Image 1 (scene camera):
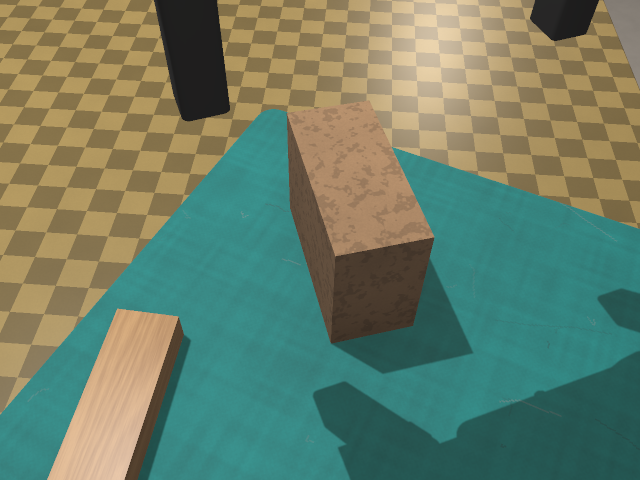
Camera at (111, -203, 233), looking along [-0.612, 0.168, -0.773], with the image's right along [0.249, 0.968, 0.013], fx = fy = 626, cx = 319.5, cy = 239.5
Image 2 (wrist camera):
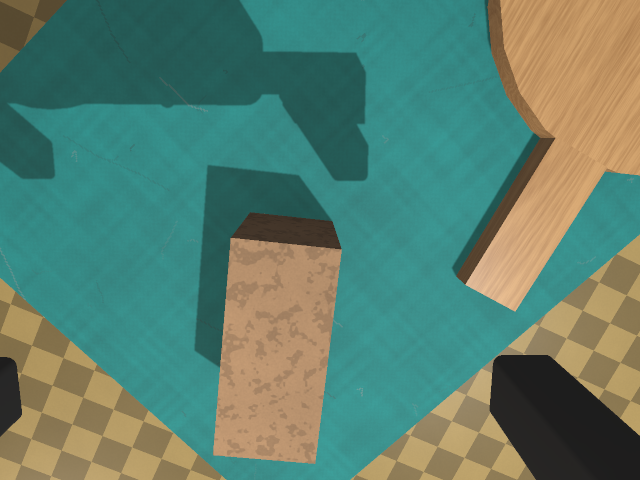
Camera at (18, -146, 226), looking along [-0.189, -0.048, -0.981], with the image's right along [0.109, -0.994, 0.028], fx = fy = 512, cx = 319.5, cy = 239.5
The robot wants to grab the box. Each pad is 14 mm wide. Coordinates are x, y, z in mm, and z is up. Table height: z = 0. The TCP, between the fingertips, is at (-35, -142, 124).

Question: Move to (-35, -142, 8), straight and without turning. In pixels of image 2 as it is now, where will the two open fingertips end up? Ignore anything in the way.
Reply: (166, 260) and (397, 261)

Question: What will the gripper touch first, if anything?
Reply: Nothing

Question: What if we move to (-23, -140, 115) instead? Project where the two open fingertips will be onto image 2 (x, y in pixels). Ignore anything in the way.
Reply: (35, 318) and (478, 317)

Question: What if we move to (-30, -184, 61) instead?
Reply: (250, 296) and (547, 295)

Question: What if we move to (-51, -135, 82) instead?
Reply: (74, 367) and (412, 366)

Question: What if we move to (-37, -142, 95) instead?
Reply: (79, 342) and (452, 341)
